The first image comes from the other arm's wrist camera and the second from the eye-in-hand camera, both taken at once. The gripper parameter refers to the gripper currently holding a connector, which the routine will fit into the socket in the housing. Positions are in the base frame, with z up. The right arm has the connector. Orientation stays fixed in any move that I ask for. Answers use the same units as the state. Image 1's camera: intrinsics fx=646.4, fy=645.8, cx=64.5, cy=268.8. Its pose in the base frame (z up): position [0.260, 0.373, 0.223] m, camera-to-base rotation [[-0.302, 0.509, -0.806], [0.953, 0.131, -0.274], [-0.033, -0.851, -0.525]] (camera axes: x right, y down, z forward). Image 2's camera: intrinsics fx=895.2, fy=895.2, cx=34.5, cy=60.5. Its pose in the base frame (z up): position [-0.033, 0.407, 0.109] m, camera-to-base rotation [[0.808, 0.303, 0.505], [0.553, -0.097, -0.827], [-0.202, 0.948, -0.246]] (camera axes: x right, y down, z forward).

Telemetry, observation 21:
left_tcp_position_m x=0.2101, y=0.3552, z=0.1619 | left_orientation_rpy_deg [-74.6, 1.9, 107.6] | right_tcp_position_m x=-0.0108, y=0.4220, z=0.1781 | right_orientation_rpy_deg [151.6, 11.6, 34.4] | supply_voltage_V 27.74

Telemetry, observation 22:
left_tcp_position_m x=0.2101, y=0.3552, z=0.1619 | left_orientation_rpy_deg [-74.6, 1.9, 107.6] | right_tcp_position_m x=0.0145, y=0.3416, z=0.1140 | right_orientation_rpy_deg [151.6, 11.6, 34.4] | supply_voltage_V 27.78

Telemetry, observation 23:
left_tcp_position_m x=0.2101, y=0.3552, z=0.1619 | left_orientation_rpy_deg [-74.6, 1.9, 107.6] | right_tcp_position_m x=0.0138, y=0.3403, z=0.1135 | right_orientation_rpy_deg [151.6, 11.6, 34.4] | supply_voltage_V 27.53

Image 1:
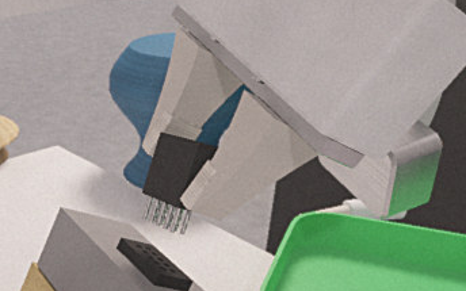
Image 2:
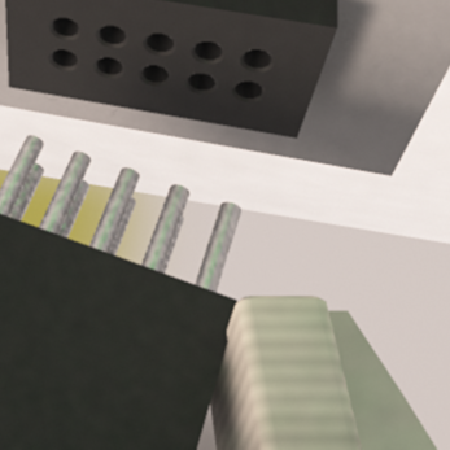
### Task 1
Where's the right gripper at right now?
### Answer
x=0.0138, y=0.3403, z=0.1135
